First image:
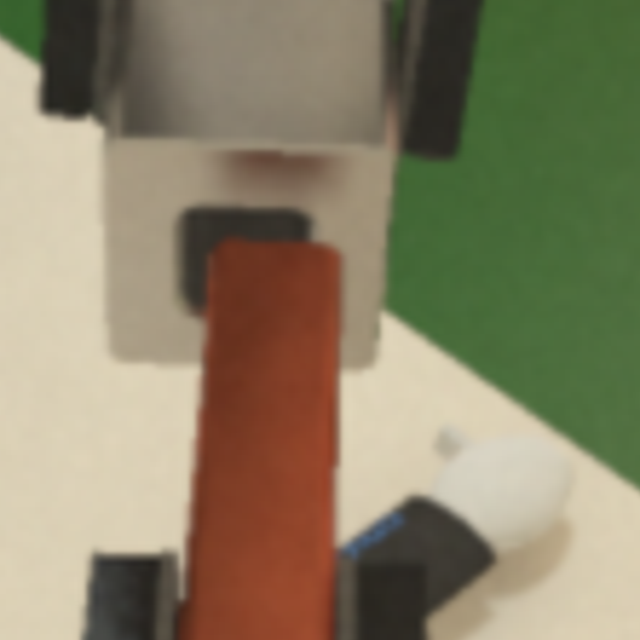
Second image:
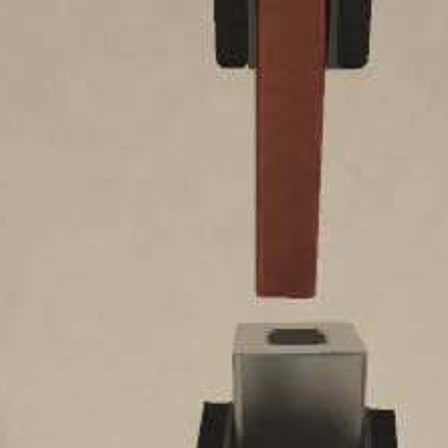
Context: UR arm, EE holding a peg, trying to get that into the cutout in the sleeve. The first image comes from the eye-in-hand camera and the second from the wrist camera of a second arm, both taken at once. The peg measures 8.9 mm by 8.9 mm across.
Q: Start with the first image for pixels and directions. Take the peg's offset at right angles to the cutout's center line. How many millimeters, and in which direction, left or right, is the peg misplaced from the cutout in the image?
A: 2 mm, right
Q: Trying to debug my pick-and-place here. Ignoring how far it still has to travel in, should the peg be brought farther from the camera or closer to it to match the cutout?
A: Farther
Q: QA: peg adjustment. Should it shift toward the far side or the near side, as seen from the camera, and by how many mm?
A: Far side, 4 mm
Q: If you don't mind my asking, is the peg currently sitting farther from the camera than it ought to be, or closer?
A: closer
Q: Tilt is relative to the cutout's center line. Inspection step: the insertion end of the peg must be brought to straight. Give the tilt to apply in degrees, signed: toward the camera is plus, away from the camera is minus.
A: 4°
